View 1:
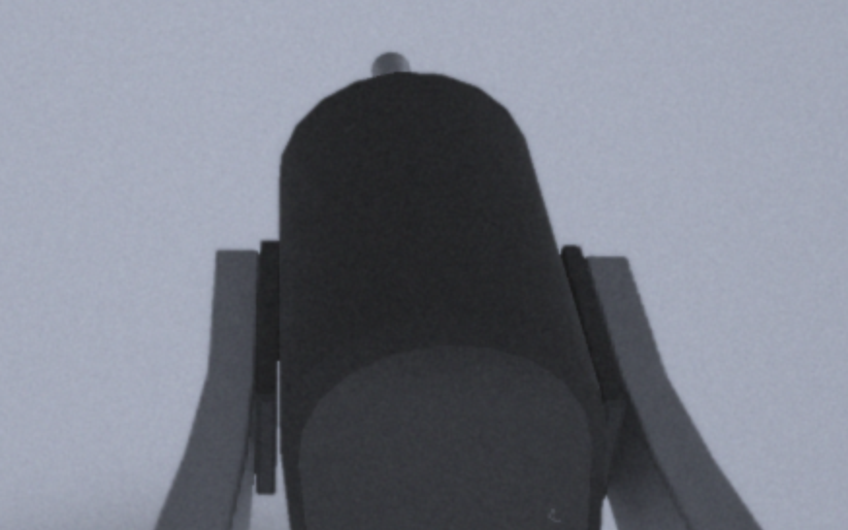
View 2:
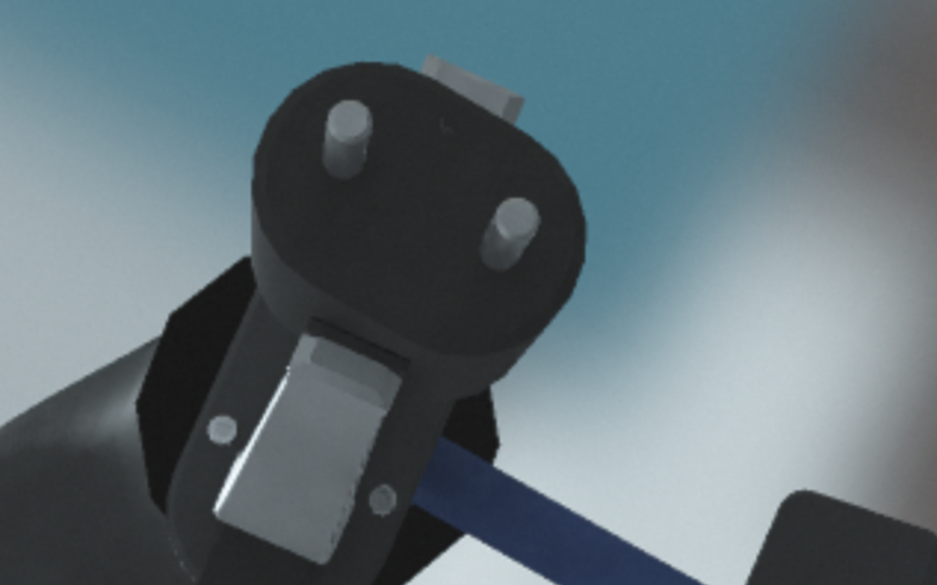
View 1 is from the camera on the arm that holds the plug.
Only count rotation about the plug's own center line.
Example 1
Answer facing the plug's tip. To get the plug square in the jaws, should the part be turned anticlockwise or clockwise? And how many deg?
Anticlockwise, 6.3°
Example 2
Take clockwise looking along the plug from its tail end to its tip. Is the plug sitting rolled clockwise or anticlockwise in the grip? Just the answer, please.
Anticlockwise
